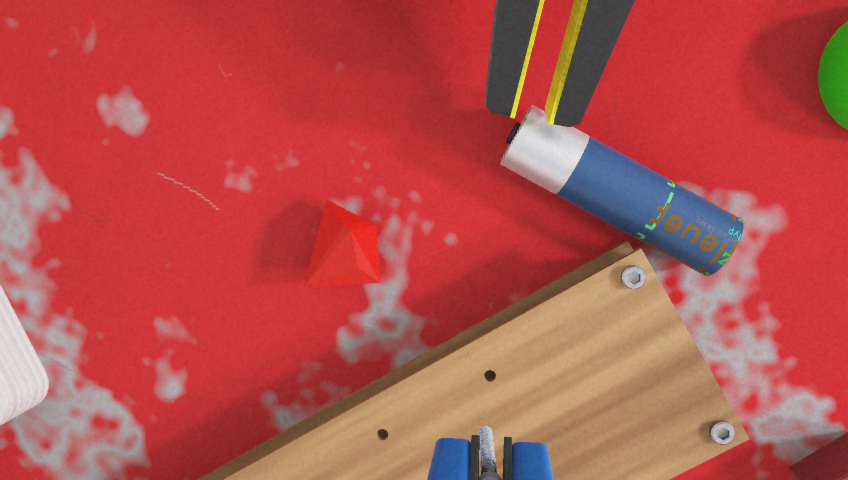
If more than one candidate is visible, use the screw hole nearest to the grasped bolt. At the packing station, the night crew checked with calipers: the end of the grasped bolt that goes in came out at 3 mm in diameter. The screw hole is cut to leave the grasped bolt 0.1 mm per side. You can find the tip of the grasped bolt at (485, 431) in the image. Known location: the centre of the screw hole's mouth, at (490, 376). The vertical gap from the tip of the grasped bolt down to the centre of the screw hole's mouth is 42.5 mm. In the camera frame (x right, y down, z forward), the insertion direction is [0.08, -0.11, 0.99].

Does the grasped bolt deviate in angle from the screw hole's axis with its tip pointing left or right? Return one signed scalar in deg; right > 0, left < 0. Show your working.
Tip at (485, 431)
20 mm back along its center line: (488, 472)
If it were straight, that would be at (485, 472)
The difference has a component of 3.1 px right
At about 5.36 px/mm, that's 3.1 / 5.36 = 0.6 mm
Its rear end leans asin(0.6 / 20) = 2° that way, so its tip points left
So: -2
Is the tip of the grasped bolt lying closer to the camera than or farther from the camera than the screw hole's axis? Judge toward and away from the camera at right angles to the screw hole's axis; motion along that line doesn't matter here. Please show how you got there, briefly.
Tip at (485, 431), screw hole at (490, 376)
Gap along the axis ≈ 42.5 mm
Pushed straight in, it lands at (484, 372)
Its miss has a component of 3.2 px closer to the camera
Scale that way ≈ 3.56 px/mm
Offset = 3.2 / 3.56 = 0.9 mm
So: closer
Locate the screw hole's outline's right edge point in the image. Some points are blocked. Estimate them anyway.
(496, 375)
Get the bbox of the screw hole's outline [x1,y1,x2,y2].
[484, 370, 496, 381]
